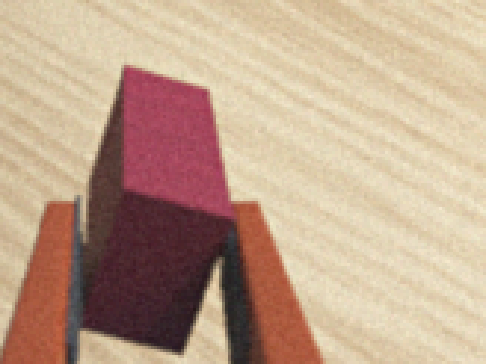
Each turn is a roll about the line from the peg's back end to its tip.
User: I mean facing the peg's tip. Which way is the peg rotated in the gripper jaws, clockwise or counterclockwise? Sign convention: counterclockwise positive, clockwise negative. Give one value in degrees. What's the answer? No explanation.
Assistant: 17
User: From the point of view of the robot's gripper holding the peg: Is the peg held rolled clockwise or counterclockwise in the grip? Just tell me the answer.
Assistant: clockwise
